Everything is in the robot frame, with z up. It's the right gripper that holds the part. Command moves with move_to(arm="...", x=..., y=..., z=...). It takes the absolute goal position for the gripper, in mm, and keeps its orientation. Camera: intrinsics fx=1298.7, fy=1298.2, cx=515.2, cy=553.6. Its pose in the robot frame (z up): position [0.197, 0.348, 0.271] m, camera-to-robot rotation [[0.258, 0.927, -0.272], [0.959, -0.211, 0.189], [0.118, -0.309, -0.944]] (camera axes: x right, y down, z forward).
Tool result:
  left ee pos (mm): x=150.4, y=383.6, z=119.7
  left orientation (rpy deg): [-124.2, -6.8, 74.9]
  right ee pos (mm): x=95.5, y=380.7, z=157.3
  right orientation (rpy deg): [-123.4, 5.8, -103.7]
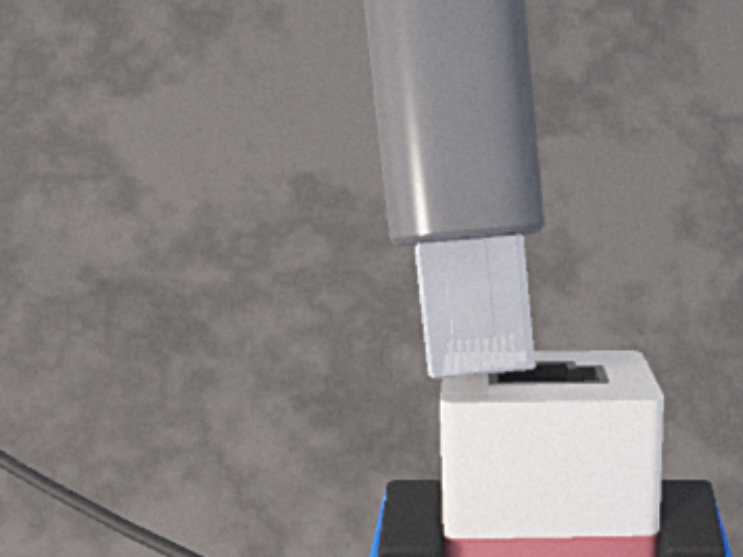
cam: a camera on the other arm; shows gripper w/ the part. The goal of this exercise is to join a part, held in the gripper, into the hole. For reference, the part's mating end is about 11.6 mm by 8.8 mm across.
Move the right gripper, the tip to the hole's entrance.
move_to(arm="right", x=95.2, y=389.4, z=152.5)
